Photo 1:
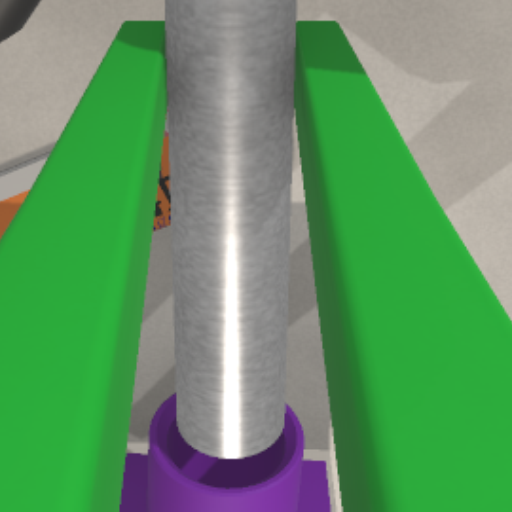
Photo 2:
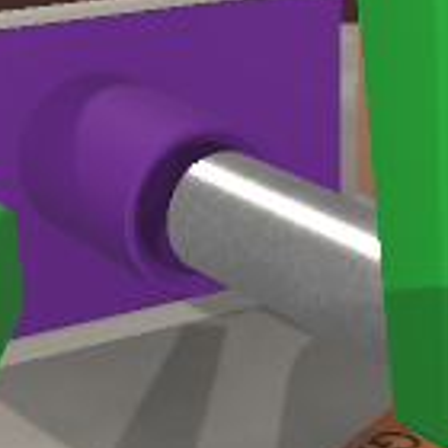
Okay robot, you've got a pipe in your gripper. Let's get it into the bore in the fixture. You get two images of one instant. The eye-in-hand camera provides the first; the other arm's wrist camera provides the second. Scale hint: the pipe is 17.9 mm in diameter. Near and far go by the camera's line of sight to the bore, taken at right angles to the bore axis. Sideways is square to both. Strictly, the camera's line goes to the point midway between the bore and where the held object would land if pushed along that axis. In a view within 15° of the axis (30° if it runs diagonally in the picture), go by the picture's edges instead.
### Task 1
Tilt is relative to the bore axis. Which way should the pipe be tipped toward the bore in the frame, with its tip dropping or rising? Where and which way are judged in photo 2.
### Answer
rising
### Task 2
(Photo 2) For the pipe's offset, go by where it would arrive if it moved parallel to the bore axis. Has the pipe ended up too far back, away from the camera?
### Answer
No
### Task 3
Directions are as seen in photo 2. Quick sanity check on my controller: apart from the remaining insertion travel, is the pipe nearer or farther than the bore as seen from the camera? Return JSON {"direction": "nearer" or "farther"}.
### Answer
{"direction": "nearer"}
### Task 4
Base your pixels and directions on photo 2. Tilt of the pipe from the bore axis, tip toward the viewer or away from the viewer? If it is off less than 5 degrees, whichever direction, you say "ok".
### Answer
ok
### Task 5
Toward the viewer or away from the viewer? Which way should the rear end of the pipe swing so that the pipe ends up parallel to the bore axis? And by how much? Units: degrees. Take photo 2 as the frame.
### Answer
2 degrees toward
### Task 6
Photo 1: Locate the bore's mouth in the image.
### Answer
(226, 432)
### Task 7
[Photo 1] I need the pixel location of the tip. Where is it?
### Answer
(230, 417)
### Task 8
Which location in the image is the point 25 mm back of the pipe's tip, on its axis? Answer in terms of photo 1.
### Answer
(230, 293)
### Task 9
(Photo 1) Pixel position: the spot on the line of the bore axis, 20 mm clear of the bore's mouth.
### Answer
(233, 338)
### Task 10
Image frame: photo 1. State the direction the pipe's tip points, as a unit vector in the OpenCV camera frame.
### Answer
[0.00, 0.91, 0.41]
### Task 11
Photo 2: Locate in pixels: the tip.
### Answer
(220, 212)
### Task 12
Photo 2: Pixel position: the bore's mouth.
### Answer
(206, 211)
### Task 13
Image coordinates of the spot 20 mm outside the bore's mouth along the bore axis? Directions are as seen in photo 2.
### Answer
(281, 251)
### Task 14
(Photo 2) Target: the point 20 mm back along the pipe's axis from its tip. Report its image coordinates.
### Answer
(304, 251)
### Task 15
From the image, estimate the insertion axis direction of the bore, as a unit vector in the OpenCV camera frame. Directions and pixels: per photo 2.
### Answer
[-0.61, -0.30, 0.73]
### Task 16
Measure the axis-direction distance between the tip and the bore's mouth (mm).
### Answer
5
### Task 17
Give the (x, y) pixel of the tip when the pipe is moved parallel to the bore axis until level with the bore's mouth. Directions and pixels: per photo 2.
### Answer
(203, 203)
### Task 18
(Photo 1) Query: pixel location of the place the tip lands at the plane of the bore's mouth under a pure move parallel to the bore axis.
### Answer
(229, 438)
